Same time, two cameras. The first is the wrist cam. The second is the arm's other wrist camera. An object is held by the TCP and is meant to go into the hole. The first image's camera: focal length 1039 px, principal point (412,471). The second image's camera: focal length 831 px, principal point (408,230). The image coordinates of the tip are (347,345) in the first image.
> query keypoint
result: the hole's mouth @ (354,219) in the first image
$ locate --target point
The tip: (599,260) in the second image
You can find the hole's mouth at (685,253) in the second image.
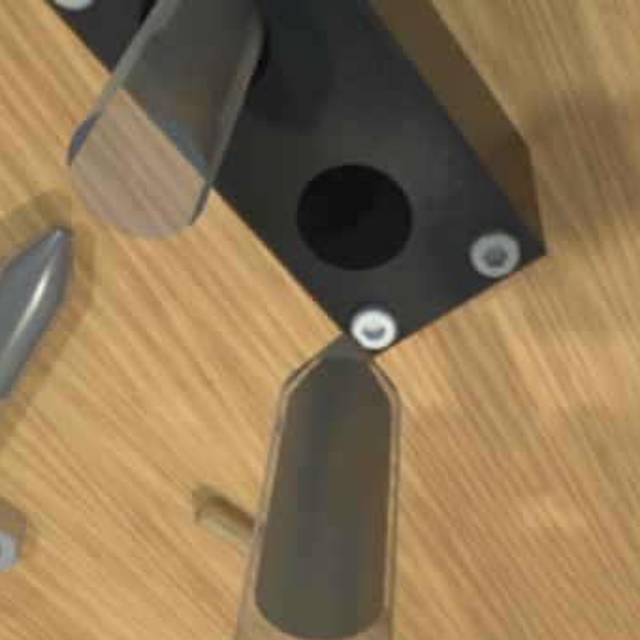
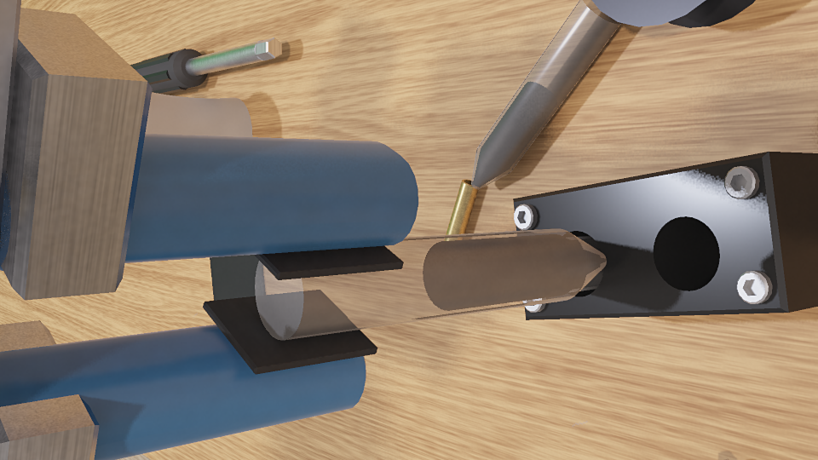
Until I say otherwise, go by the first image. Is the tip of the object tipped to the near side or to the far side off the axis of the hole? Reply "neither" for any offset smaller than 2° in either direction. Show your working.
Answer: Tip at (347,345)
30 mm back along its center line: (327,523)
If it were straight, that would be at (328,524)
The difference has a component of 1.2 px to the near side
At about 7.64 px/mm, that's 1.2 / 7.64 = 0.2 mm
Its rear end leans asin(0.2 / 30) = 0° that way
So: neither

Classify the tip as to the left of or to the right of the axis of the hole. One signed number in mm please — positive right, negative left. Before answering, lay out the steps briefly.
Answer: Tip at (347,345), hole at (354,219)
Gap along the axis ≈ 30.6 mm
Pushed straight in, it lands at (360,222)
Its miss has a component of 6.1 px right
Scale that way ≈ 7.24 px/mm
Offset = 6.1 / 7.24 = 0.8 mm
So: 0.8
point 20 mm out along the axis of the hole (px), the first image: (345,295)
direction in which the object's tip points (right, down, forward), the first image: [0.01, -0.65, 0.76]
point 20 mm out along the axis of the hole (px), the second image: (629,259)
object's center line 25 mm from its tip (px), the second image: (508,269)
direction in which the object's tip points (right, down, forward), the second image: [0.78, -0.04, 0.63]
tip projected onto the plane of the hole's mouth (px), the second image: (688,251)
